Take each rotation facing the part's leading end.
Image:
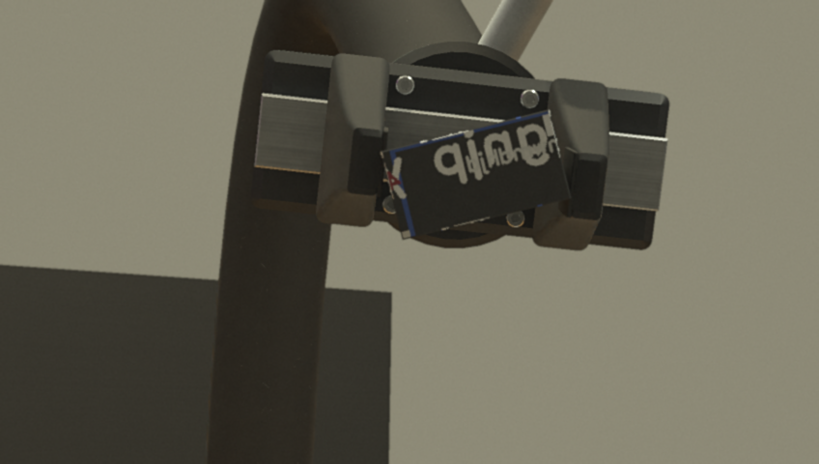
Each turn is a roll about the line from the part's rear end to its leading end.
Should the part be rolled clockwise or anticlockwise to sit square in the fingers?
clockwise

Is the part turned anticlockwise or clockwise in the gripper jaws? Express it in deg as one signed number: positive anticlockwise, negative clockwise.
20
